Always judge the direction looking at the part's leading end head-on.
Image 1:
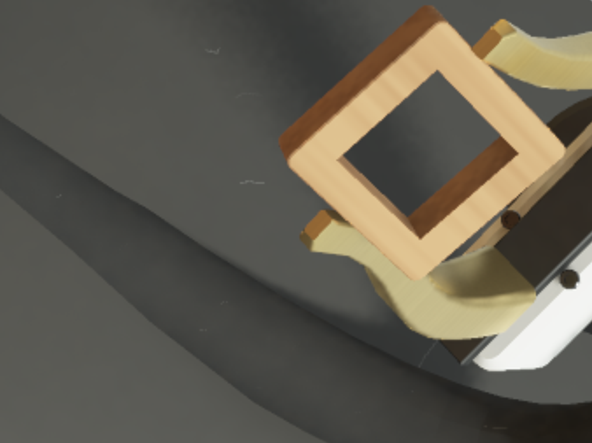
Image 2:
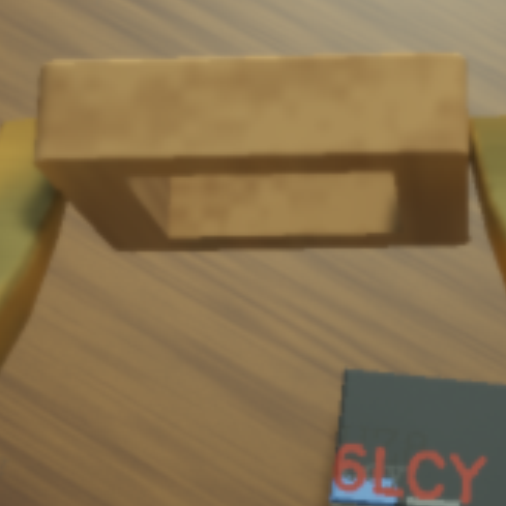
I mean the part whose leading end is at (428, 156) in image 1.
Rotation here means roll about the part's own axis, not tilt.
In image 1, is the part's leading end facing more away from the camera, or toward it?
toward

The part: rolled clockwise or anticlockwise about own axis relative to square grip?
clockwise
